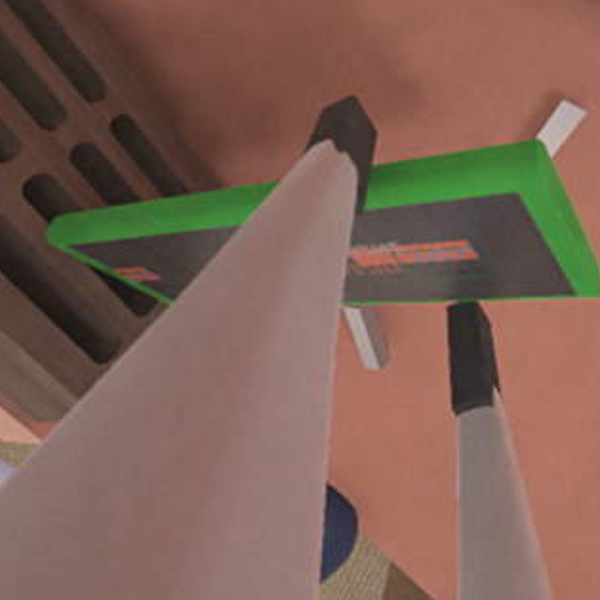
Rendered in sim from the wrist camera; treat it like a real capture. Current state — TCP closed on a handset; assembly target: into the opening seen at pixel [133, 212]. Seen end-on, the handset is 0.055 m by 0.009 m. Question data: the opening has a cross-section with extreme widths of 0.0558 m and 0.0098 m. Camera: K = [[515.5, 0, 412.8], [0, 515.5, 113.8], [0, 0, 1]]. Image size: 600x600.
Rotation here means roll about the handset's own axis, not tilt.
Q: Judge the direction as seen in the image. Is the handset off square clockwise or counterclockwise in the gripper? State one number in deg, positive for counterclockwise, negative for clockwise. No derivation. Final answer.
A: 19
